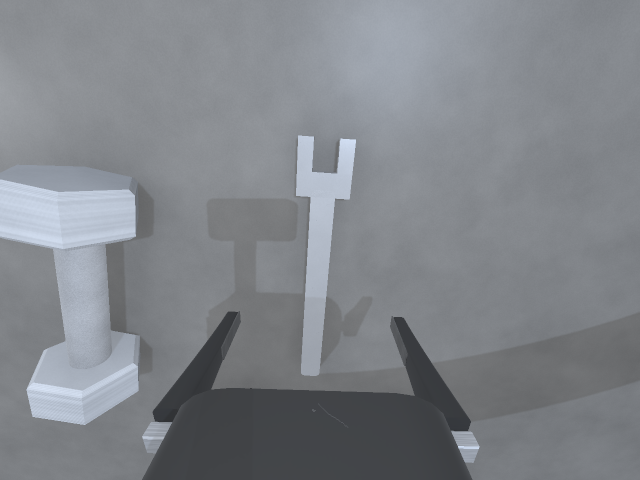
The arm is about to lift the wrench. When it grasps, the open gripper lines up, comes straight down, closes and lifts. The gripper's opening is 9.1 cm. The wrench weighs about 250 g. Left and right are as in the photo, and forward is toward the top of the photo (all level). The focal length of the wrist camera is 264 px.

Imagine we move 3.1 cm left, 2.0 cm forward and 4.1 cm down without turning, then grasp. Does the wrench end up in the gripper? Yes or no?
Yes

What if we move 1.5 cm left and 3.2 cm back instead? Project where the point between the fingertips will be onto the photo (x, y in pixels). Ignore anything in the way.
[292, 360]

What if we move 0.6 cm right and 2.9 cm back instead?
[324, 356]

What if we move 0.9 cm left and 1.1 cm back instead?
[301, 333]

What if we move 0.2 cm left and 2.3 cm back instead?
[312, 349]

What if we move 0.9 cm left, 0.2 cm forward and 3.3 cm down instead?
[303, 286]

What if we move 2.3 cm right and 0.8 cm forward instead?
[354, 308]

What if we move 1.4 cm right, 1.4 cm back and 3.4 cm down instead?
[335, 305]

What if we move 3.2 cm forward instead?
[315, 272]
